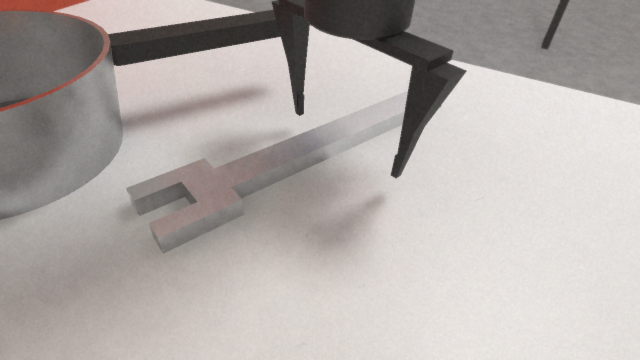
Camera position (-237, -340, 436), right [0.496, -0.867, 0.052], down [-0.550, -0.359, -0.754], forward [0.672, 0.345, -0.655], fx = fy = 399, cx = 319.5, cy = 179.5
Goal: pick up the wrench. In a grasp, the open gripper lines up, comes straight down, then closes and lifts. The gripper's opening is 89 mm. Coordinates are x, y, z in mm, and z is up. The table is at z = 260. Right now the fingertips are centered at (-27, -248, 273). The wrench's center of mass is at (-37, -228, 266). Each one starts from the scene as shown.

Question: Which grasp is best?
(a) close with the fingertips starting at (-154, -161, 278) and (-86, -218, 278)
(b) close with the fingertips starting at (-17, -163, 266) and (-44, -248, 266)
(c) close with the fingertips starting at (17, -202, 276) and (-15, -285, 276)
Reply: (b)

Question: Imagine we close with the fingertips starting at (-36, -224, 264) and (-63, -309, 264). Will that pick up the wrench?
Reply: No

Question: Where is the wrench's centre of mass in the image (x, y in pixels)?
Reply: (309, 148)
